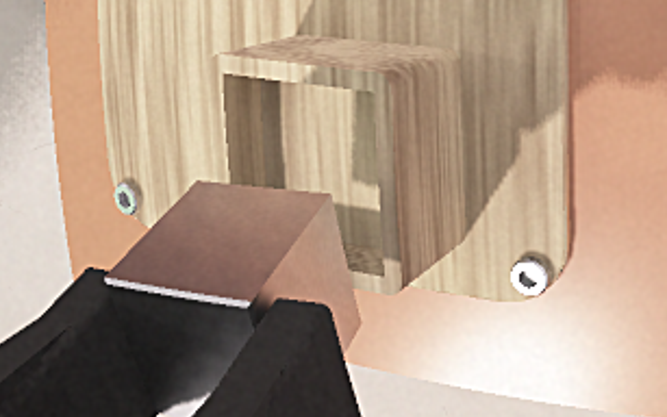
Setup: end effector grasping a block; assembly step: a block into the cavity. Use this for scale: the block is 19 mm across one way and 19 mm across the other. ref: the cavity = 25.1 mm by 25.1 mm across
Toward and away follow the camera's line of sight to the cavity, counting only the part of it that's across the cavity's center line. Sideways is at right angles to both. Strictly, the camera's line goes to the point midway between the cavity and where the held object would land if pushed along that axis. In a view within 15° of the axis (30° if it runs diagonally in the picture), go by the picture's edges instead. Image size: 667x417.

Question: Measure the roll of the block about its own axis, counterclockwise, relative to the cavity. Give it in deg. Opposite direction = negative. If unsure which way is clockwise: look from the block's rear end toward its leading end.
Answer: 1
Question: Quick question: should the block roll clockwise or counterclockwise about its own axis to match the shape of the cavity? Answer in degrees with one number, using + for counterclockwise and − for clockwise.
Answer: -1
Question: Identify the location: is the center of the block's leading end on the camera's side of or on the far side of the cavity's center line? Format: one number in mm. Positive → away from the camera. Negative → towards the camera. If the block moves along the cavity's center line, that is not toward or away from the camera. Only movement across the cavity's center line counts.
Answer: -0.1
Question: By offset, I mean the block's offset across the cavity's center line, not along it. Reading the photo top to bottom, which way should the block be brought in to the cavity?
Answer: Toward the top
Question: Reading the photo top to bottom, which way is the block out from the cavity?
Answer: Toward the bottom
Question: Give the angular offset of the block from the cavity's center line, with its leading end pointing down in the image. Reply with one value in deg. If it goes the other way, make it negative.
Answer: -15
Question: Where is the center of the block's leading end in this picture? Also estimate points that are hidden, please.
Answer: (280, 251)
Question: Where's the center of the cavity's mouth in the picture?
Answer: (299, 174)
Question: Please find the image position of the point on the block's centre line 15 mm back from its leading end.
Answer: (227, 322)
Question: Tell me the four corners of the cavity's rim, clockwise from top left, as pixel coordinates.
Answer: (222, 73), (374, 92), (385, 277), (236, 246)
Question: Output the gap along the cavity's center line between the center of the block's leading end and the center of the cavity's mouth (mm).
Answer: 11.3
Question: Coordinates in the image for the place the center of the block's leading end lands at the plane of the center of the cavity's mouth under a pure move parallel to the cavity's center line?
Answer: (326, 225)
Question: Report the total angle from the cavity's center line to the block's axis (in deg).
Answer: 15
